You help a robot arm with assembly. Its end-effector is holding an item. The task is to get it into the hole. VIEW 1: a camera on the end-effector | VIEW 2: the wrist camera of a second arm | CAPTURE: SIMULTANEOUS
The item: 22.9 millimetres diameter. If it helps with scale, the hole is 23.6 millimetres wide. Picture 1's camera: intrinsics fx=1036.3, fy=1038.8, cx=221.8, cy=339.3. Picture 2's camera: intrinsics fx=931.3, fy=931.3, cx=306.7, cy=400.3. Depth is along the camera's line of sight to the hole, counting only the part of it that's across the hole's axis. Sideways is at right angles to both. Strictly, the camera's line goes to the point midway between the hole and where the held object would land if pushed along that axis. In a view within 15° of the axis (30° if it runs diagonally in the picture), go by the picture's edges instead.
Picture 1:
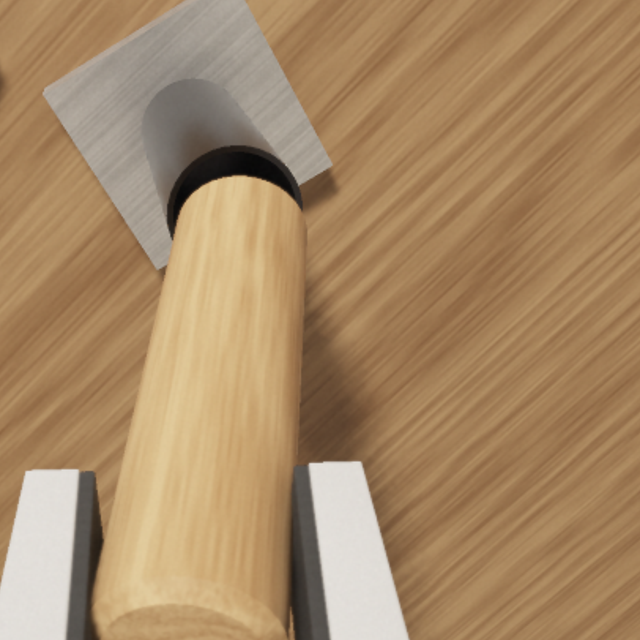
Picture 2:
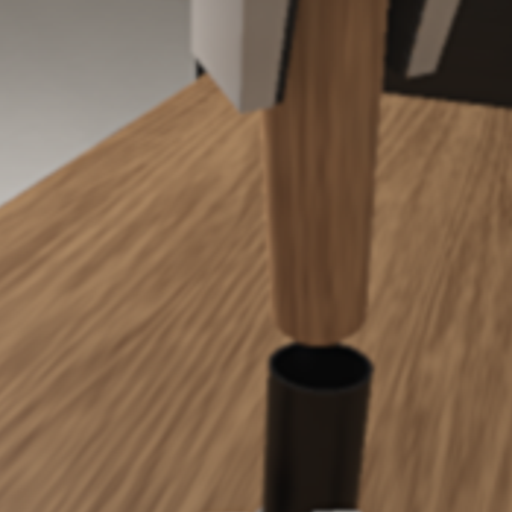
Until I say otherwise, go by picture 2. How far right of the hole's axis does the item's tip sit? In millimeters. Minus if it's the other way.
-1.4

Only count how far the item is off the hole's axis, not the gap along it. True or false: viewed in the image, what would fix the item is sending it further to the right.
True

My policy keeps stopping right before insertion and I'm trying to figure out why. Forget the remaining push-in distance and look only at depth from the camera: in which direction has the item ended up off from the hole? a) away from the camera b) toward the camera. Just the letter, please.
a

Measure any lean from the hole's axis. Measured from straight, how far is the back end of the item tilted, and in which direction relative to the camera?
19.4°, toward the camera

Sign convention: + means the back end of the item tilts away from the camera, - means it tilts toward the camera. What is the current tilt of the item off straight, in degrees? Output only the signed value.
-19.4

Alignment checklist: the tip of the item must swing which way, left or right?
left
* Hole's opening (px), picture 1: x=235, y=213
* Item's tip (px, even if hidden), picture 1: x=242, y=227
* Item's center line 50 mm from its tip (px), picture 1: x=216, y=422
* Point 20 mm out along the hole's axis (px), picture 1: x=252, y=247
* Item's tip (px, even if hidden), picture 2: x=318, y=314
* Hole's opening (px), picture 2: x=320, y=365
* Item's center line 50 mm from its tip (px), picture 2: x=319, y=136
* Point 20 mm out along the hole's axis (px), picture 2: x=326, y=290
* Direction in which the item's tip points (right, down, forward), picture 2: [0.01, 0.62, 0.78]
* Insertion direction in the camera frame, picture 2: [-0.06, 0.84, 0.54]
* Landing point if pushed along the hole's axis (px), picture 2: x=315, y=363
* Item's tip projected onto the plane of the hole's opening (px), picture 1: x=231, y=206
